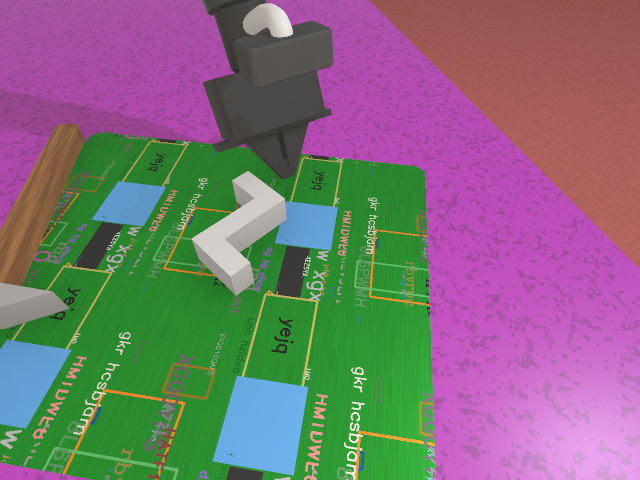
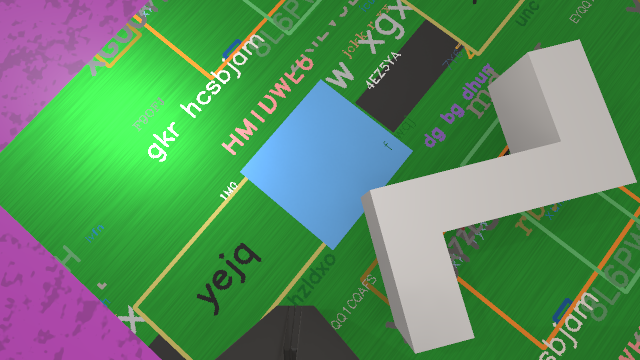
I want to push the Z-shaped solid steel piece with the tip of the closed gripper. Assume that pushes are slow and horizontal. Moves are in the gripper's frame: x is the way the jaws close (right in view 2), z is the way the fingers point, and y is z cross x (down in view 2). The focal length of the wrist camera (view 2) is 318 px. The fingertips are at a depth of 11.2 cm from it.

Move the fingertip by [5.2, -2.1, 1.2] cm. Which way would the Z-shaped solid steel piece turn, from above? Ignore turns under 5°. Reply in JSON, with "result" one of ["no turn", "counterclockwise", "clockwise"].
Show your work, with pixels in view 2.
The push goes from [296, 313] to [442, 244].
In view 2, it goes mostly right.
The center of mass is at [482, 190]. Projected to the push's height, it's at [475, 192].
The push's line passes below the center of mass.
Pushing right, below the center of mass, turns it counterclockwise.
Answer: {"result": "counterclockwise"}

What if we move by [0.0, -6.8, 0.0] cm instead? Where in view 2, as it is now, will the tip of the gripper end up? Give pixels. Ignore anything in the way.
[288, 118]

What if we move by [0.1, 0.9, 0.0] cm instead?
[300, 334]
